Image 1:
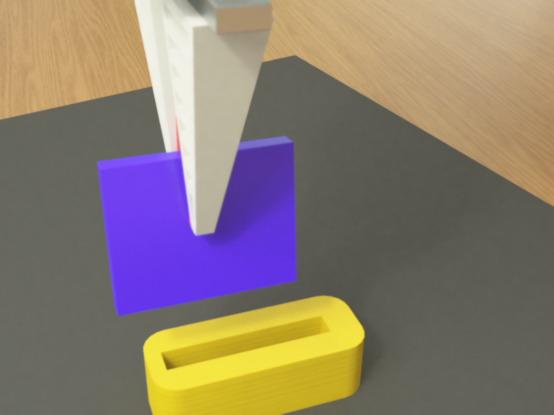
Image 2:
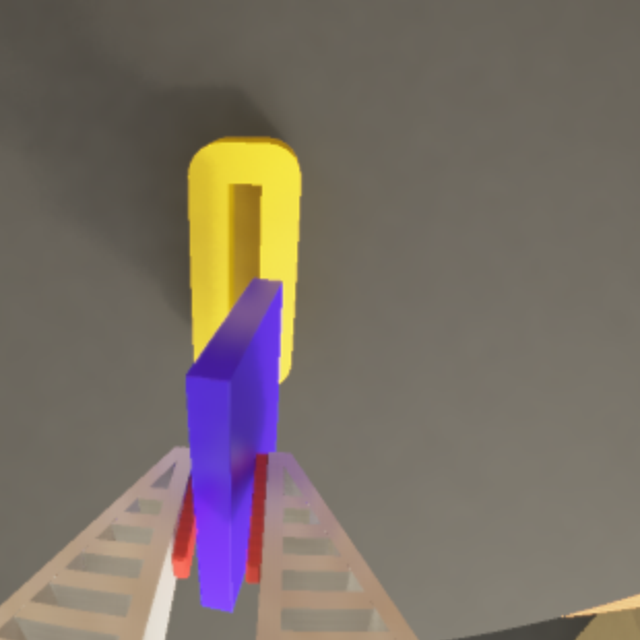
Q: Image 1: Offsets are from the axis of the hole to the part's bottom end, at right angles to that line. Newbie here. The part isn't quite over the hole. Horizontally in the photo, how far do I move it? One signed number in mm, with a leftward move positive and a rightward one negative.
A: -12.2 mm

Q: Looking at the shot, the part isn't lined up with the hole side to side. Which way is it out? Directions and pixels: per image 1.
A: Left

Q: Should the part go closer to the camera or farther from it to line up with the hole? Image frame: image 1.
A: Farther

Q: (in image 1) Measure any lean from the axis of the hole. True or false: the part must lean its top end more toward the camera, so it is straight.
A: True

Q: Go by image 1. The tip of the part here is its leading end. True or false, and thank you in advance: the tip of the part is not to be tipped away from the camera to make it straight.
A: False

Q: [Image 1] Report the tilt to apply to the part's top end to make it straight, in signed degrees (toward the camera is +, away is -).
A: +9°
